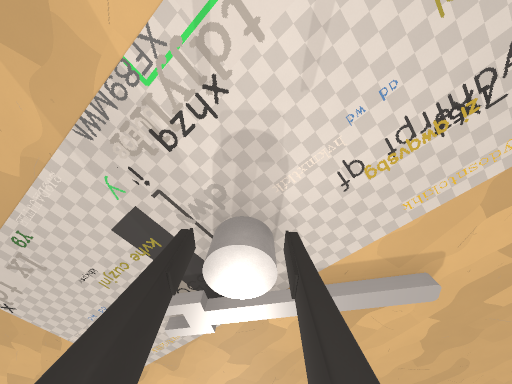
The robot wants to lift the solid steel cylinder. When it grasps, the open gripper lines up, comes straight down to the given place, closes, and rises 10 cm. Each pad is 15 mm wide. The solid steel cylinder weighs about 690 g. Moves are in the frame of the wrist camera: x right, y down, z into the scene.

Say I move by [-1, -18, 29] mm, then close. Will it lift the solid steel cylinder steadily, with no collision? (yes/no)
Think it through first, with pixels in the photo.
Open fingertips: [205, 204] and [276, 206]
Their height above the table: 11 mm
Way in: clear.
Between the pads: nothing. They close 9 mm to the side of it.
Answer: no
